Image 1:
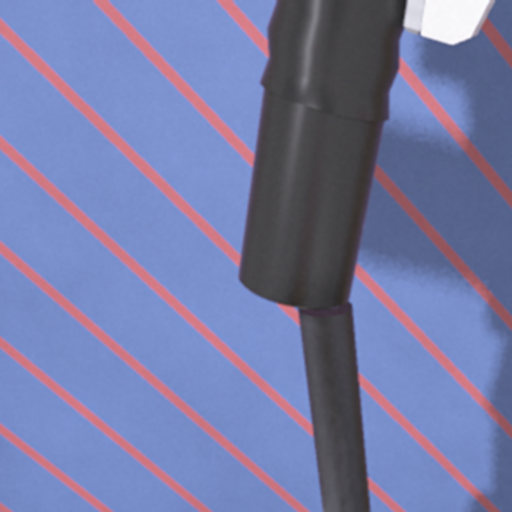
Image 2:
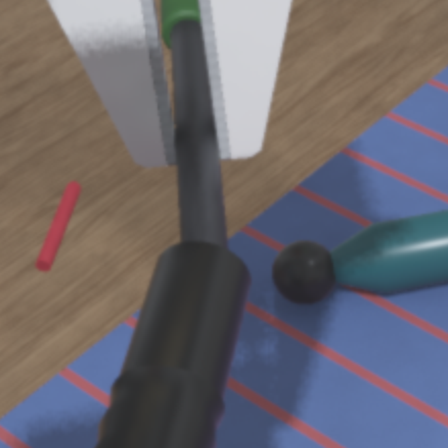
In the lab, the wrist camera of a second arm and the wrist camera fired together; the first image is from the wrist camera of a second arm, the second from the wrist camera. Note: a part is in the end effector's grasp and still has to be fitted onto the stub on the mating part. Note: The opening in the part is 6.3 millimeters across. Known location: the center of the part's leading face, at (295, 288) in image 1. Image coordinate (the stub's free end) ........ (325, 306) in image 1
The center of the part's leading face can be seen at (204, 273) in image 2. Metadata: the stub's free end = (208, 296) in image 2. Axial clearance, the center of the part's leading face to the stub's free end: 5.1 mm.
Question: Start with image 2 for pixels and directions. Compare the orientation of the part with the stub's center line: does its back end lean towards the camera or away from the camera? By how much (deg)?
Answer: 5 deg away
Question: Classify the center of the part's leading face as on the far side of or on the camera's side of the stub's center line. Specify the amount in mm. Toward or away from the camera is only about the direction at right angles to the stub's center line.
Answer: 8 mm to the camera's side
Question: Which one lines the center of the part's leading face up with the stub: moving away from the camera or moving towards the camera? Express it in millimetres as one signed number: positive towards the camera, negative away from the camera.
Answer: -8
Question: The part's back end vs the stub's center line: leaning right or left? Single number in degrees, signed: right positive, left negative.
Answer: -14
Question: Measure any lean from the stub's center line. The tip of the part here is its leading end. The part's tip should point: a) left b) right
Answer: a
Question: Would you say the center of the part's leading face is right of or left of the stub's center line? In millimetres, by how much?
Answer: 0 mm
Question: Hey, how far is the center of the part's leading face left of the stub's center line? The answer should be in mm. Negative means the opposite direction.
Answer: 0
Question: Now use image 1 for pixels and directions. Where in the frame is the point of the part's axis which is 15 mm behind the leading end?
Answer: (320, 138)
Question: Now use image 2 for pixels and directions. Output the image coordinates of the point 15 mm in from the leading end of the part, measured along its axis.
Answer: (175, 376)
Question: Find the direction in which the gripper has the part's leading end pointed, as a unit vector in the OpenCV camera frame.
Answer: [0.03, -0.69, 0.72]
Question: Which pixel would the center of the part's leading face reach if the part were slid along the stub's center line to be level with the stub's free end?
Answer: (202, 245)
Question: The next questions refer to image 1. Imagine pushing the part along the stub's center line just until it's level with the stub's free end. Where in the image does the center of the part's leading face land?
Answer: (300, 335)
